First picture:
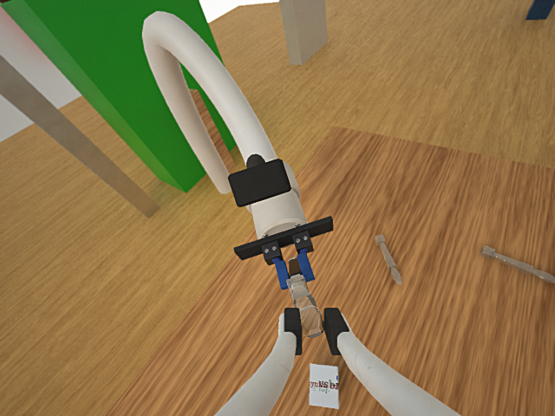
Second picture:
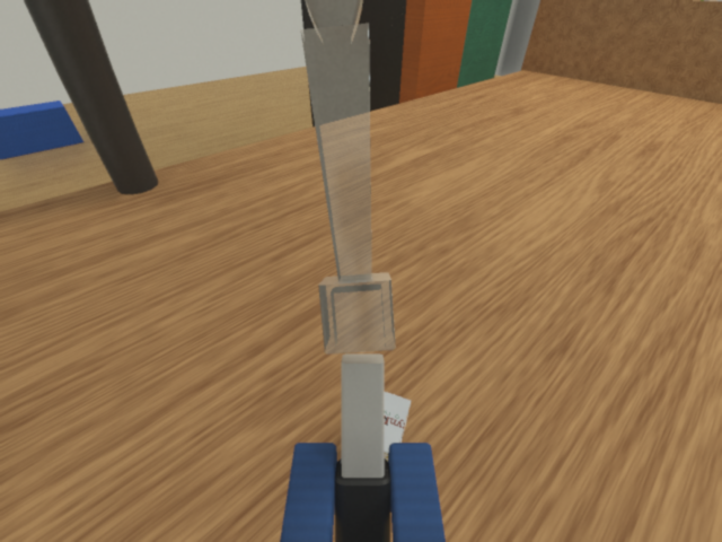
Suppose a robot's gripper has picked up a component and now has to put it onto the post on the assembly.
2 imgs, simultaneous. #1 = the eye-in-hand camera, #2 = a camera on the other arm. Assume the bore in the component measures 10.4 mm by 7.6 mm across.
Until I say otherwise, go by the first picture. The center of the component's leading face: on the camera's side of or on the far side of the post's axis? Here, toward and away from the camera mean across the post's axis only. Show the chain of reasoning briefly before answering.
The first picture: leading end at [296, 283], post at [297, 288]
The second picture: leading end at [360, 342], post at [362, 358]
Let g be the gap along the axis, d the offset away from the first picture's camera, and s the offset to the right in the first picture
s ≈ -0.6 mm
In the first picture it looks -3.6 mm out along the axis: 0.34 g + 0.94 d = -3.6
In the second picture it looks 3.2 mm out along the axis: 0.95 g + 0.29 d + 0.05 s = 3.2
Solving: g = 5.1 mm, d = -5.7 mm
Answer: Camera's side
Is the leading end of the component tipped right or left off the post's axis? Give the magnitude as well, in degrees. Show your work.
Leading end at [296, 283]
50 mm back along its center line: [304, 304]
If it were straight, that would be at [300, 312]
The difference has a component of 4.9 px right
At about 1.67 px/mm, that's 4.9 / 1.67 = 2.9 mm
Its back end leans asin(2.9 / 50) = 3° that way, so its leading end points left
Answer: 3° left
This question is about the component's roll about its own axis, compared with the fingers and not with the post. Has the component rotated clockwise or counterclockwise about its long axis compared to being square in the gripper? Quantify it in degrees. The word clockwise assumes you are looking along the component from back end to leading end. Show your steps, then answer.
Across its leading end, its midline runs from [288, 286] to [304, 281]
Square in the fingers, that would run from [287, 283] to [305, 283]
So it's rolled about 17° counterclockwise
Answer: 17° counterclockwise
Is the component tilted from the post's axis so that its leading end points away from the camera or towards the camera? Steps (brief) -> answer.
Leading end at [296, 283]
50 mm back along its center line: [304, 304]
If it were straight, that would be at [300, 312]
The difference has a component of 7.9 px towards the camera
At about 1.67 px/mm, that's 7.9 / 1.67 = 4.7 mm
Its back end leans asin(4.7 / 50) = 5° that way, so its leading end points away from the camera
Answer: Away
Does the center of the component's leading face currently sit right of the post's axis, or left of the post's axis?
Left
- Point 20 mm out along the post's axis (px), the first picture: [299, 298]
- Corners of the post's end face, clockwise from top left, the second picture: [342, 354], [382, 354], [384, 363], [340, 363]
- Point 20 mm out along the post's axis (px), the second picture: [362, 272]
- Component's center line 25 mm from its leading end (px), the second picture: [351, 224]
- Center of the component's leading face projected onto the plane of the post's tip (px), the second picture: [360, 366]
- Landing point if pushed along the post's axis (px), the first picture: [296, 281]
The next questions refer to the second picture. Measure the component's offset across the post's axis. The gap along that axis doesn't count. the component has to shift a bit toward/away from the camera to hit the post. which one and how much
away, 5.7 mm
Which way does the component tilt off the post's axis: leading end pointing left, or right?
Right
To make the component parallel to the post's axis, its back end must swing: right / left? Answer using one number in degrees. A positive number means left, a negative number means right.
-4
